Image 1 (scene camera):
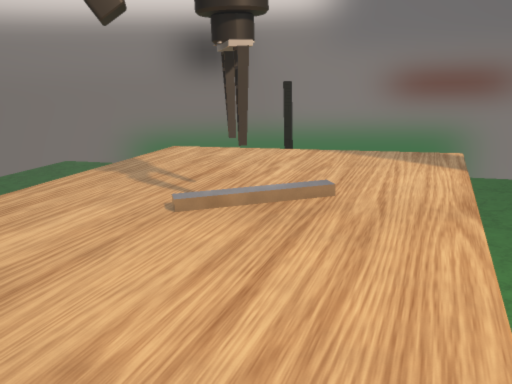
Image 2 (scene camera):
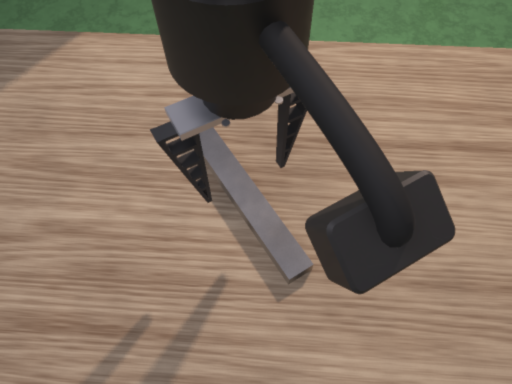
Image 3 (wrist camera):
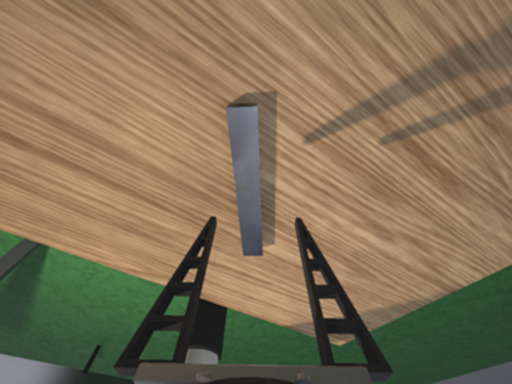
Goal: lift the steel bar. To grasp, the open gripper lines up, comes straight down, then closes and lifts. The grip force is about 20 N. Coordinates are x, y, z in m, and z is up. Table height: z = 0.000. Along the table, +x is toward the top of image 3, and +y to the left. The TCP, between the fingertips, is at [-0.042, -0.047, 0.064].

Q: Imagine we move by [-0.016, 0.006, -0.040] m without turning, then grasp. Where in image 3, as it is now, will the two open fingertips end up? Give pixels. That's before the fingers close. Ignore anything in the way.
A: [218, 205] and [281, 206]

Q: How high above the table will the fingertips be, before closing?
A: 0.025 m

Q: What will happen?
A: The fingers miss it, and close on air.

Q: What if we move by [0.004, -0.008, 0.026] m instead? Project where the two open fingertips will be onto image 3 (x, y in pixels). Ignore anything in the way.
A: [221, 242] and [313, 243]

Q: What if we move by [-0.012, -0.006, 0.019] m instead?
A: [222, 250] and [304, 251]

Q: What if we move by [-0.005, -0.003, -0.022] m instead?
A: [224, 207] and [294, 208]

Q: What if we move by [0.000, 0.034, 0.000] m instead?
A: [172, 219] and [251, 221]
